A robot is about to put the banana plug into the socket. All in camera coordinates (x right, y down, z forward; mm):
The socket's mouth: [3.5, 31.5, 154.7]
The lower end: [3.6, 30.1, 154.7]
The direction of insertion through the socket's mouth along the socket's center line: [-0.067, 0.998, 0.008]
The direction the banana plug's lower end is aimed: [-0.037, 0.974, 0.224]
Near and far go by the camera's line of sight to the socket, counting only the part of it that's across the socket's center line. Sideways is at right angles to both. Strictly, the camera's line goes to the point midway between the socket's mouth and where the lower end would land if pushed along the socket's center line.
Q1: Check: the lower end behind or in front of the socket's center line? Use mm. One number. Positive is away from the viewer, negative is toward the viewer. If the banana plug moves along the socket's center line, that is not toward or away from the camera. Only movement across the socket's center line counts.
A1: 0.0
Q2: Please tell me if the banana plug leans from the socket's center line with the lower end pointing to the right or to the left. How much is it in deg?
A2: 1° right
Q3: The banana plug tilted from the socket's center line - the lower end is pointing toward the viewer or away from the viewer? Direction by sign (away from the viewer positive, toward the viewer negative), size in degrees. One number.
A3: 13
